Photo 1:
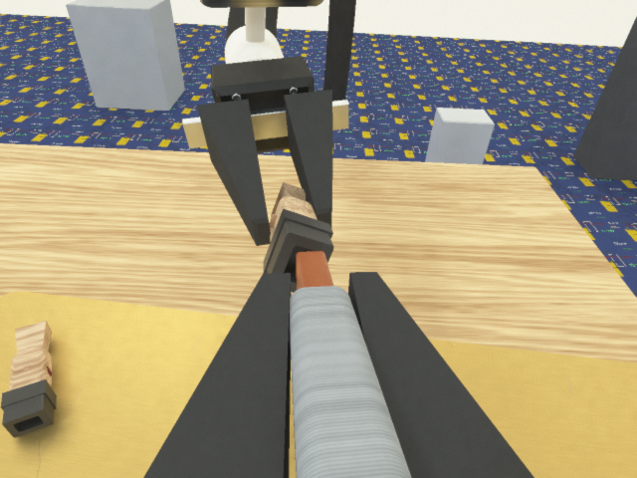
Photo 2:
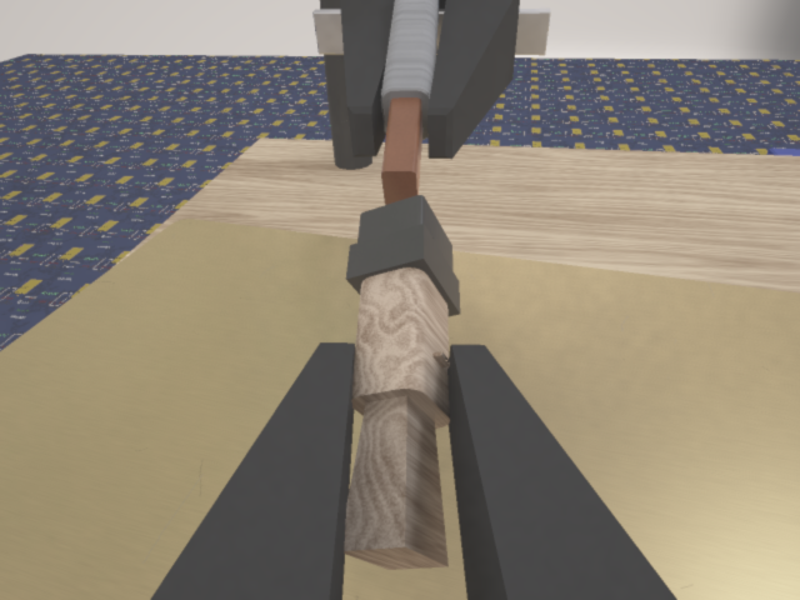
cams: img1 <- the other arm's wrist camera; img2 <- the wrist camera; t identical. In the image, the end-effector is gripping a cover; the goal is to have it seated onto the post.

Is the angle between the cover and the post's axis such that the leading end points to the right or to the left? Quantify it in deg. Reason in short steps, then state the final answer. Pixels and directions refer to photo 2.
Leading end at (407, 230)
50 mm back along its center line: (401, 401)
If it were straight, that would be at (394, 404)
The difference has a component of 7.4 px to the right
At about 4.61 px/mm, that's 7.4 / 4.61 = 1.6 mm
Its back end leans asin(1.6 / 50) = 2° that way, so its leading end points to the left
=> 2° left
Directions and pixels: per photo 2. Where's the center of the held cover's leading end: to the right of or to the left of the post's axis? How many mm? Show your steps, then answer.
Leading end at (407, 230), post at (400, 189)
Gap along the axis ≈ 12.1 mm
Pushed straight on, it lands at (410, 198)
Its miss has a component of 11.1 px to the right
Scale that way ≈ 3.55 px/mm
Offset = 11.1 / 3.55 = 3.1 mm
=> 3.1 mm right
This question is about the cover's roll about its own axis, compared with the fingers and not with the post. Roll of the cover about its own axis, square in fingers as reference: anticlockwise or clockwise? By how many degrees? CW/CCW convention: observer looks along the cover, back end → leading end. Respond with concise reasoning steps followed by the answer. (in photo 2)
Across its leading end, its midline runs from (377, 239) to (439, 221)
Square in the fingers, that would run from (374, 228) to (441, 232)
So it's rolled about 28° anticlockwise
=> 28° anticlockwise
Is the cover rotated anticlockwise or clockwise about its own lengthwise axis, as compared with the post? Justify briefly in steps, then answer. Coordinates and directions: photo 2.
Across its leading end, its midline runs from (377, 239) to (439, 221)
Matched to the post, that would run from (374, 231) to (441, 230)
So it's rolled about 21° anticlockwise
=> Anticlockwise
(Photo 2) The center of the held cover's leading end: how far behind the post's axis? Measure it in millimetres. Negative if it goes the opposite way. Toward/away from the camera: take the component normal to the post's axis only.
2.8
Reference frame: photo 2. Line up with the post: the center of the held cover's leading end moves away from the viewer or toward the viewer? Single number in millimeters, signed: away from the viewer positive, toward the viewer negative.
-2.8
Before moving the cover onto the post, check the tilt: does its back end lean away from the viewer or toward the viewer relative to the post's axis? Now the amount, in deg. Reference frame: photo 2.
2° toward
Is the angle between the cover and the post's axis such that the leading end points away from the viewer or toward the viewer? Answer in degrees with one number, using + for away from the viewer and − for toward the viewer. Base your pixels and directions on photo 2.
2
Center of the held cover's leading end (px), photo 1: (300, 265)
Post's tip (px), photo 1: (310, 270)
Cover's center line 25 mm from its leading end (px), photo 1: (295, 240)
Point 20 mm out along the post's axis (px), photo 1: (306, 249)
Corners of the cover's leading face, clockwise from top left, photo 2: (358, 212), (422, 192), (453, 247), (395, 262)
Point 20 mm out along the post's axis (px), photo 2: (394, 245)
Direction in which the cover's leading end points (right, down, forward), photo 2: [0.02, -0.81, 0.59]
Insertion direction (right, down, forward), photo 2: [0.05, -0.83, 0.56]
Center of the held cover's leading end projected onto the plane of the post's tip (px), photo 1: (302, 280)
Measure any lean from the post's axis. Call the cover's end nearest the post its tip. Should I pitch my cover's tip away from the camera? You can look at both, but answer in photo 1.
No.
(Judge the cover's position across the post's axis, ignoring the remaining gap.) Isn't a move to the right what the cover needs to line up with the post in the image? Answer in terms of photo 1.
Yes
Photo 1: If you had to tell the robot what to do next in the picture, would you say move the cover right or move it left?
I'd say move it right.
